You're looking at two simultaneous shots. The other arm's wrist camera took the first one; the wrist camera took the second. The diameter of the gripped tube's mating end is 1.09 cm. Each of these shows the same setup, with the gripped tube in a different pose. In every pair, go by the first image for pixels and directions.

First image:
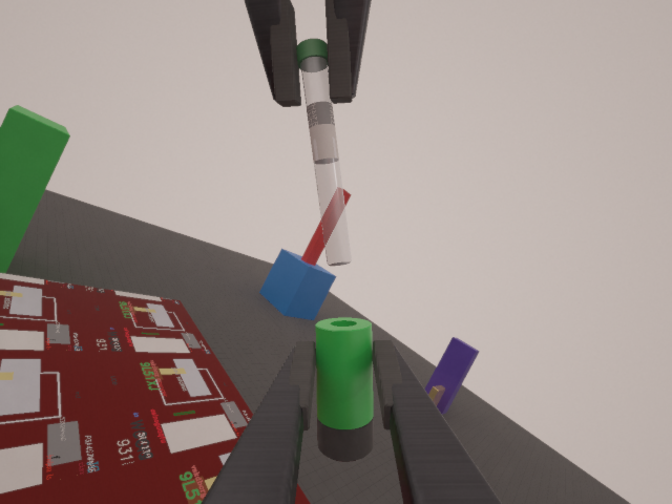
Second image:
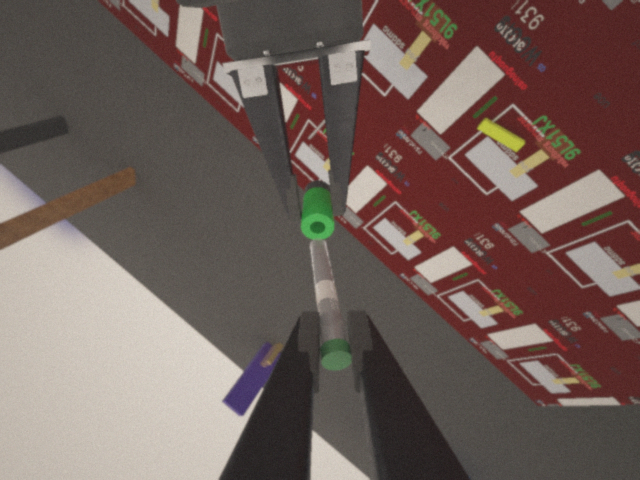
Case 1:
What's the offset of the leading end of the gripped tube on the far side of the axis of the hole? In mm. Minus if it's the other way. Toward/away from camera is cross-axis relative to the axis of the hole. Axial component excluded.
-6.7

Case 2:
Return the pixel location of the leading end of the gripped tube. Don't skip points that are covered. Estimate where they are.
[339, 263]

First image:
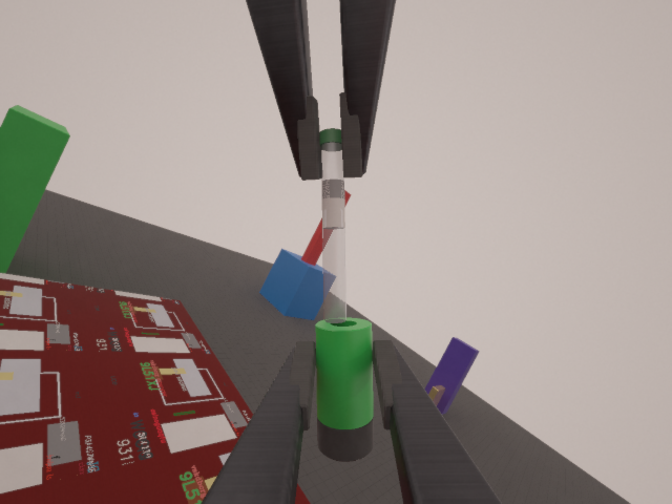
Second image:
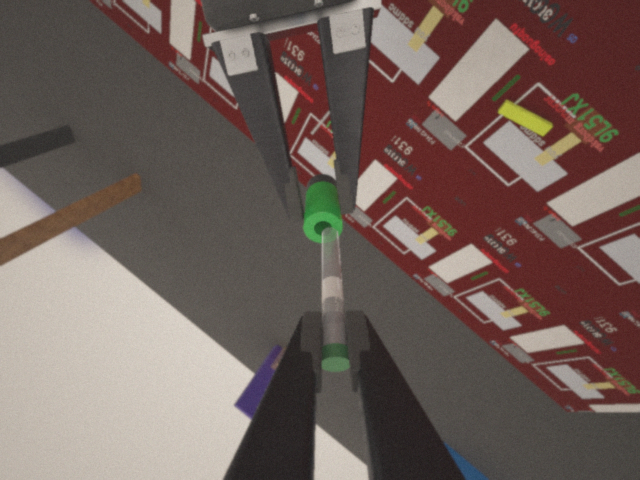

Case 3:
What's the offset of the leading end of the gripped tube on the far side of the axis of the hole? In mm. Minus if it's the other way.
+4.6

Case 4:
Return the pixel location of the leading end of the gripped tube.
[335, 320]

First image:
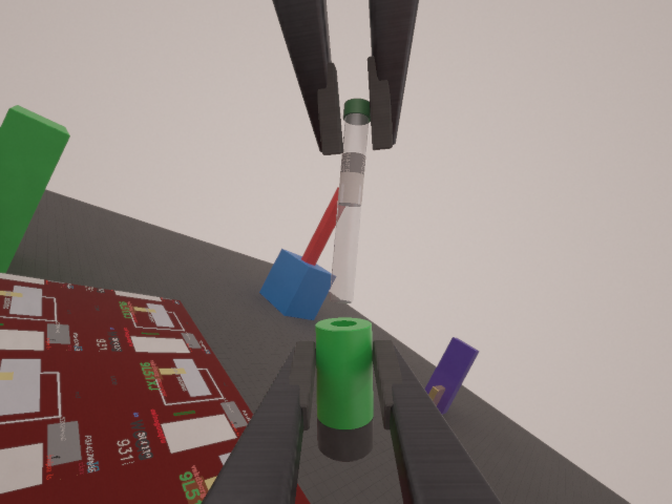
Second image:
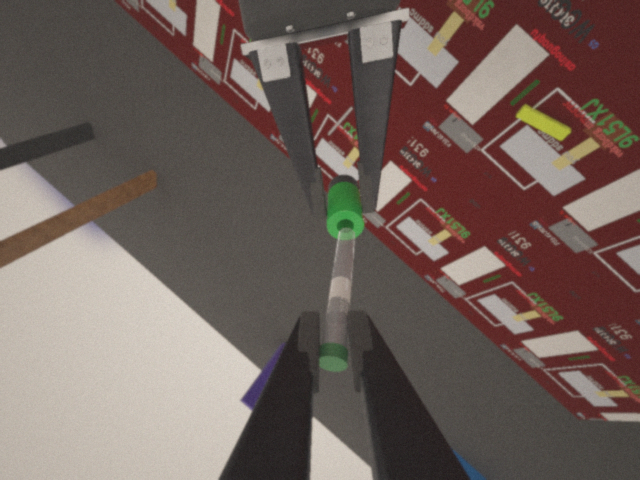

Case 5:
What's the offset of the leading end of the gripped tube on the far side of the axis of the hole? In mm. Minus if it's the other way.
-1.5

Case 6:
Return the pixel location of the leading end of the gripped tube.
[341, 301]
